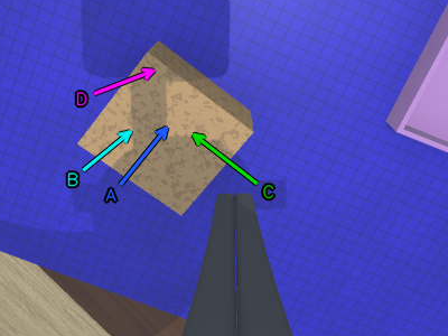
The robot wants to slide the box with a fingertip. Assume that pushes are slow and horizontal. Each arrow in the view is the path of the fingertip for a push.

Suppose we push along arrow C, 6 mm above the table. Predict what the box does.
It slides along with almost no turn.
